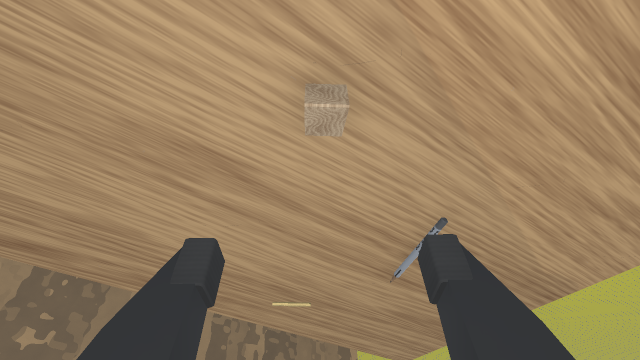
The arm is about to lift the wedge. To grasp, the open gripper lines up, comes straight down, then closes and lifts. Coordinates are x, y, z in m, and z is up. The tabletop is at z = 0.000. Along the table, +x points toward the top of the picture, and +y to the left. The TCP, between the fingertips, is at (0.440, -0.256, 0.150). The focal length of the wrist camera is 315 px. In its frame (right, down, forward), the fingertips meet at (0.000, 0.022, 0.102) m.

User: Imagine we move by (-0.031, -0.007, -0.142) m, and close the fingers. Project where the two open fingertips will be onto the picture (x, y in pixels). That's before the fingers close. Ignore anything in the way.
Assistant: (283, 110) and (371, 109)

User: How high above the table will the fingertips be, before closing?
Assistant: 0.008 m

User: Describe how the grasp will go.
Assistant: It's held firmly, and lifts cleanly.

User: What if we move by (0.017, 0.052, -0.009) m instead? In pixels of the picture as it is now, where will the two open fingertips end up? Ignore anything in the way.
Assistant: (46, 193) and (256, 190)

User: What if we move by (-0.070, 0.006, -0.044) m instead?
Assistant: (252, 259) and (364, 257)

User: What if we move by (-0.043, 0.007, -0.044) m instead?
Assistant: (243, 228) and (367, 226)

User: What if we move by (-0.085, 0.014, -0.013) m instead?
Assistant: (234, 325) and (355, 323)

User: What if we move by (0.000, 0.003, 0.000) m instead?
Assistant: (213, 250) and (412, 247)

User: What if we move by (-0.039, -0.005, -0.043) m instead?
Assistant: (266, 225) and (393, 223)

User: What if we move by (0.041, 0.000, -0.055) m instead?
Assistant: (231, 58) and (407, 55)

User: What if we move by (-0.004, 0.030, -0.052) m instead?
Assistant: (181, 160) and (323, 157)
